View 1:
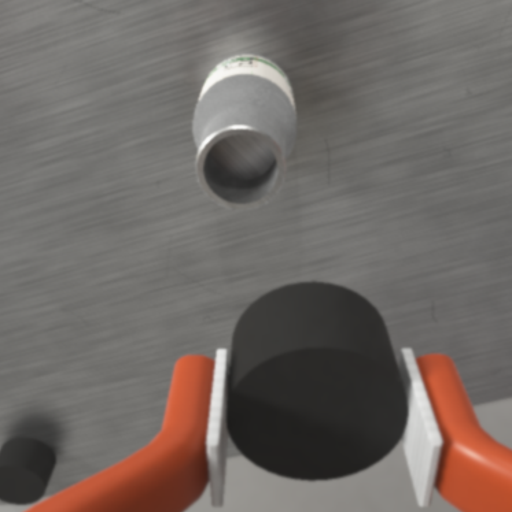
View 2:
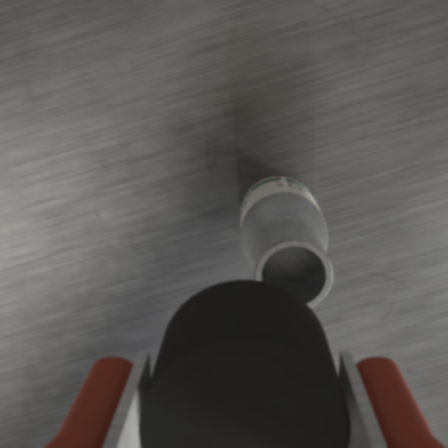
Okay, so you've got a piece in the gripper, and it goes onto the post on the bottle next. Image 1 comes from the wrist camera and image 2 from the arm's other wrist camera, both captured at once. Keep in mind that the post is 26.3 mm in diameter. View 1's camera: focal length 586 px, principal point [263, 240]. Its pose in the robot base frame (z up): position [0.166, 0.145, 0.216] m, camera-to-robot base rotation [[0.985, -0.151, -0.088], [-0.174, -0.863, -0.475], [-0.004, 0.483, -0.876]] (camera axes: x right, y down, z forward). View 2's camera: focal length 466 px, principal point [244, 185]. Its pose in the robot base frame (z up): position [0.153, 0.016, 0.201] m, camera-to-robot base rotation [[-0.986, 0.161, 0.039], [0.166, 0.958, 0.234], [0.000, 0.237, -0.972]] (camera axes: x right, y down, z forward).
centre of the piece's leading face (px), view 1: [309, 346]
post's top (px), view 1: [240, 170]
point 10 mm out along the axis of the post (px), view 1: [239, 184]
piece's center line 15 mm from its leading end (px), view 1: [314, 399]
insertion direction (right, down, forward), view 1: [0.00, -0.48, 0.88]
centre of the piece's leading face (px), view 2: [244, 355]
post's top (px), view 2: [293, 276]
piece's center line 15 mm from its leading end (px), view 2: [244, 410]
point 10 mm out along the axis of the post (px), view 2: [296, 290]
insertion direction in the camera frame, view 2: [0.00, -0.24, 0.97]
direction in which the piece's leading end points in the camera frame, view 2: [0.00, -0.24, 0.97]
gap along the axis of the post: 63.6 mm
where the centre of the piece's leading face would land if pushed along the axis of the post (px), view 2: [244, 239]
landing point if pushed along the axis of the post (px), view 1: [295, 210]

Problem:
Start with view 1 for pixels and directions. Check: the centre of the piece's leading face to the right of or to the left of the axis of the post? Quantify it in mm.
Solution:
right, 16.1 mm

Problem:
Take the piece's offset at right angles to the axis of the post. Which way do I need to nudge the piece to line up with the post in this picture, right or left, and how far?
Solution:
Left, 16.1 mm

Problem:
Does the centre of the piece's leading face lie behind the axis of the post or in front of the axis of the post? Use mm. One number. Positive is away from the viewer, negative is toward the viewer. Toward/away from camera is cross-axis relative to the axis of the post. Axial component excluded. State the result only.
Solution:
13.1

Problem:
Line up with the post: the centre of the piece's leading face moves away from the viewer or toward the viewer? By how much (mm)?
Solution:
toward, 13.1 mm
